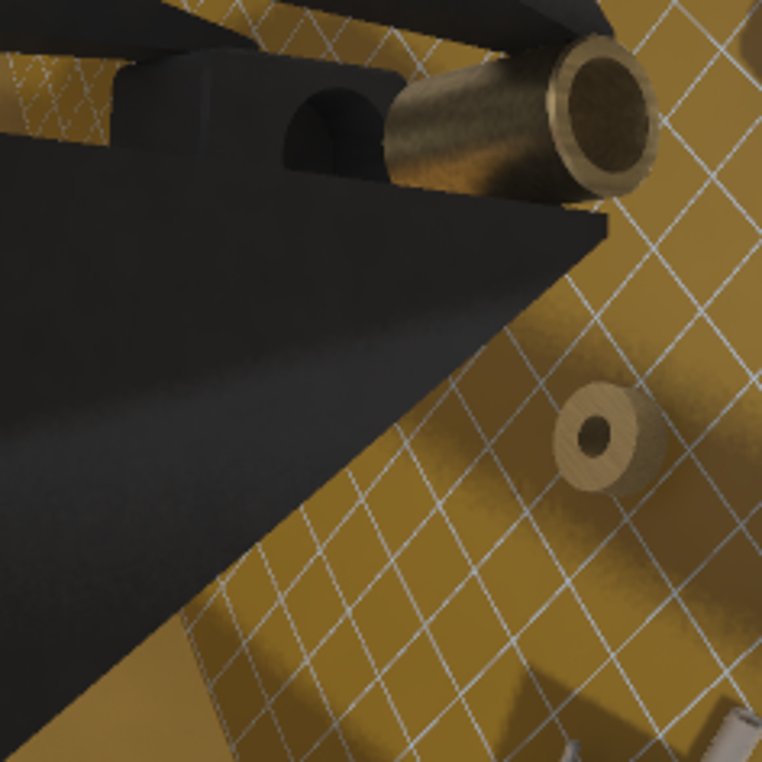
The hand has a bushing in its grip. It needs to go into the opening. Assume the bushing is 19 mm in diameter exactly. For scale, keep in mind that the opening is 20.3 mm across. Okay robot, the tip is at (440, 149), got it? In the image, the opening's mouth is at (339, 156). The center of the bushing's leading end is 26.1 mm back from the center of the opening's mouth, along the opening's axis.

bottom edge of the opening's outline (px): (342, 226)
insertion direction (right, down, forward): [-0.71, -0.02, 0.70]
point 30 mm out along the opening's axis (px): (480, 151)
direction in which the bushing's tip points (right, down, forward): [-0.70, 0.09, 0.71]
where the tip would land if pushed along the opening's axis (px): (321, 154)
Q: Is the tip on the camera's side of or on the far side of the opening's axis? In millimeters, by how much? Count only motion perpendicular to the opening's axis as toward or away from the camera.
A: 3.4 mm to the camera's side
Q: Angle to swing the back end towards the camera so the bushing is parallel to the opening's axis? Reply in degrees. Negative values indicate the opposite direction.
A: -0.4
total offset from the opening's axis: 3.4 mm
